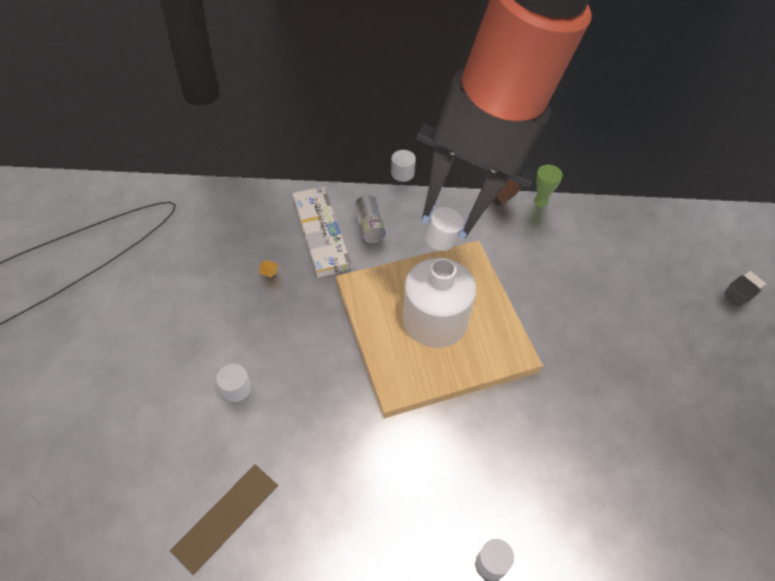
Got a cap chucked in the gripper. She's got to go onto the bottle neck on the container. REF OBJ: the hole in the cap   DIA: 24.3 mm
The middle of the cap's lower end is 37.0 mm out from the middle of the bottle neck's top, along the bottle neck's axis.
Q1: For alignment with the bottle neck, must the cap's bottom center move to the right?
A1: Yes
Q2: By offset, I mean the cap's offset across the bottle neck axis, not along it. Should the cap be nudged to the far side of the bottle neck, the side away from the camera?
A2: No
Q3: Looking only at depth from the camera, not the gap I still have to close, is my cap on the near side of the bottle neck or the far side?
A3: It's on the far side.
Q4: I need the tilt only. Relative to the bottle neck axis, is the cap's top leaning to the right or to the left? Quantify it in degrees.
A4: Right, 11 deg
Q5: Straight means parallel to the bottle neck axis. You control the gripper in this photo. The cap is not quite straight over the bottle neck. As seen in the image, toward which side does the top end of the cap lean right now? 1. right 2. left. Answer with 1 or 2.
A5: 1
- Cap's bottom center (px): (439, 238)
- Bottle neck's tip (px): (443, 268)
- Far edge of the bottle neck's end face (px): (444, 258)
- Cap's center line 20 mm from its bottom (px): (445, 223)
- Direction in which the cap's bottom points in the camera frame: [-0.22, 0.56, 0.80]
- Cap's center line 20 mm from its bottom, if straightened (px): (441, 223)
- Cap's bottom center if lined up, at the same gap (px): (447, 243)
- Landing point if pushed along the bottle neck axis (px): (436, 263)
